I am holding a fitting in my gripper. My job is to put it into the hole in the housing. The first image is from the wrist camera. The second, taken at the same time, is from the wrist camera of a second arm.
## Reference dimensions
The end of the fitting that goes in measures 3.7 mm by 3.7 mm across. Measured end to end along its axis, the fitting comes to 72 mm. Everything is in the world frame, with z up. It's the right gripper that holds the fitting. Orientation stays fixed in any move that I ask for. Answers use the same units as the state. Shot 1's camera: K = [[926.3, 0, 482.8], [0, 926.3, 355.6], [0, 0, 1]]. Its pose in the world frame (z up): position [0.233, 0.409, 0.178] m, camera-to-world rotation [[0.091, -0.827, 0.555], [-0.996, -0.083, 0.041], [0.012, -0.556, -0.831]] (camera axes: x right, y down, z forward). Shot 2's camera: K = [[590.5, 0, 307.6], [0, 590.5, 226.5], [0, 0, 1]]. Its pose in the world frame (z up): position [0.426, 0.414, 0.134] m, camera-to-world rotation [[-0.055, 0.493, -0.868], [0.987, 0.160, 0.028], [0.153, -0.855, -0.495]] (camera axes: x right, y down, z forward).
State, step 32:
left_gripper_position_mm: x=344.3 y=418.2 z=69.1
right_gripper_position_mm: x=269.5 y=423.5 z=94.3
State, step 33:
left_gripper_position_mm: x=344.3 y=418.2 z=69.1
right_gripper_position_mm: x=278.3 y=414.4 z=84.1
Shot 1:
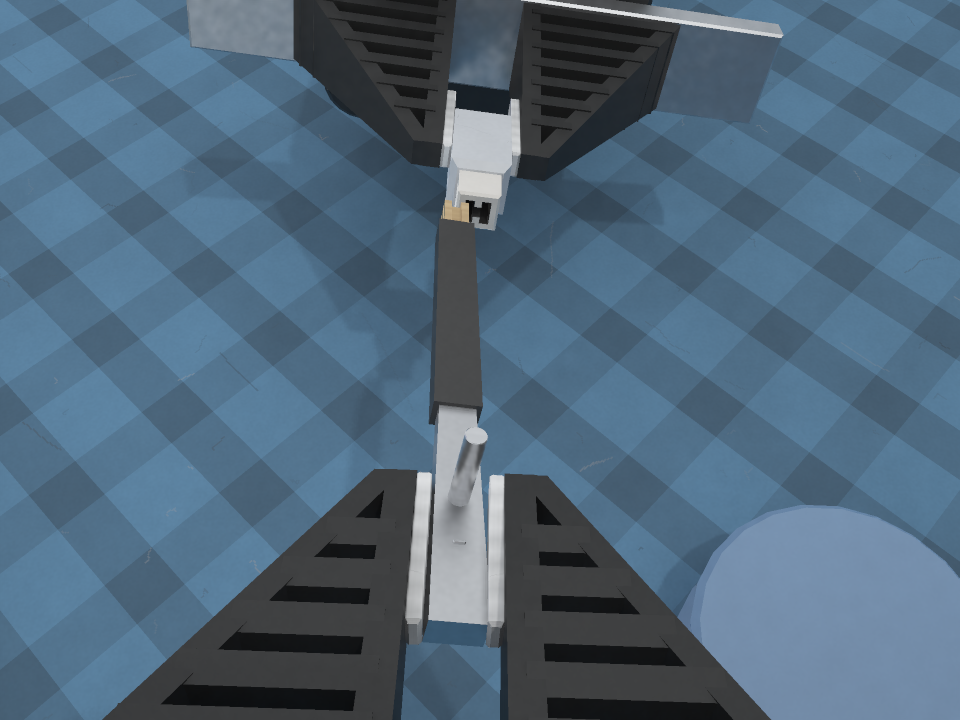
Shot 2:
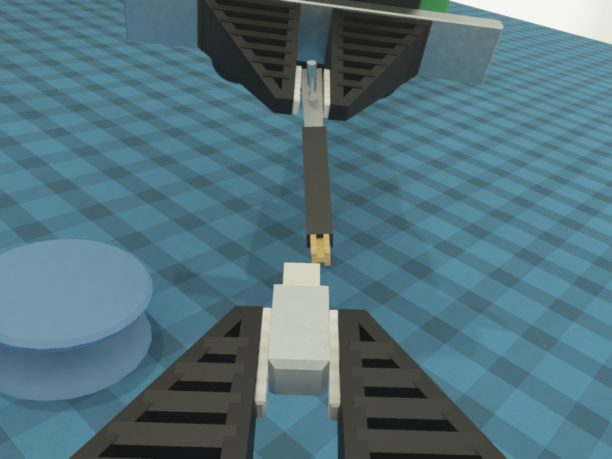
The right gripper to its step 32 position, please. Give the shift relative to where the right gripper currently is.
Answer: x=-8.8 y=9.1 z=10.2
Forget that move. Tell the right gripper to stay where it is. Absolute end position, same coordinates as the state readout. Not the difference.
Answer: x=278.3 y=414.4 z=84.1
